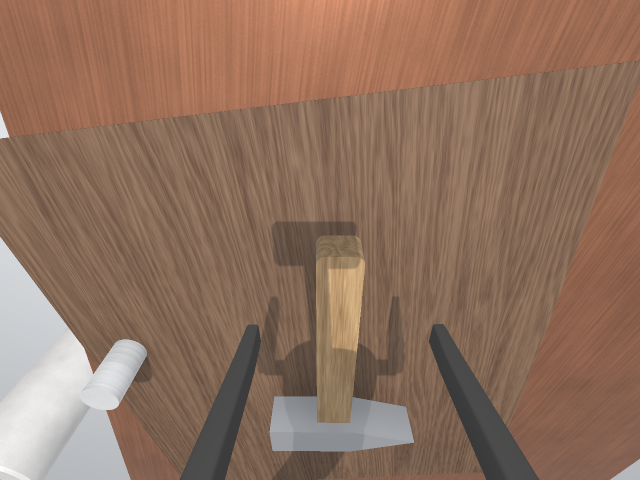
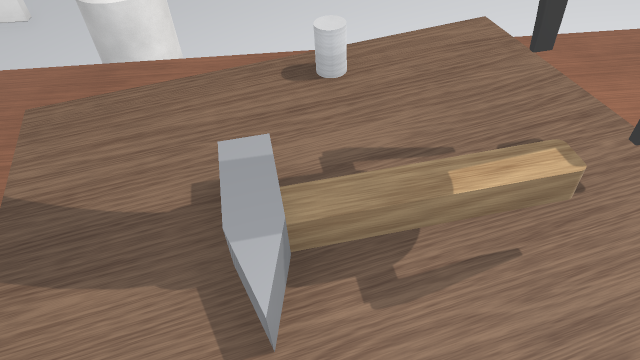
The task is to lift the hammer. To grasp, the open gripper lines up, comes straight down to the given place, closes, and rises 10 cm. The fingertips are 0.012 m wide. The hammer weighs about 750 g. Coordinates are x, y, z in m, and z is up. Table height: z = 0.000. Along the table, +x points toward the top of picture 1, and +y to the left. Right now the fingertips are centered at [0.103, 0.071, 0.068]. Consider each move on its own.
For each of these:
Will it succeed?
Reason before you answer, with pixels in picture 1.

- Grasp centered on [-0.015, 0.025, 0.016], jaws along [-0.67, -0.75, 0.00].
Open fingertips: [358, 366] and [423, 406]
Their height above the table: 0.016 m
Way in: a finger hits the hammer at [355, 370].
Answer: No.

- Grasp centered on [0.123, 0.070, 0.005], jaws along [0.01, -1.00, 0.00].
Open fingertips: [274, 227] and [406, 227]
Their height above the table: 0.005 m
Way in: clear.
Between the pads: nothing. They close 0.002 m to the side of it.
Answer: No.
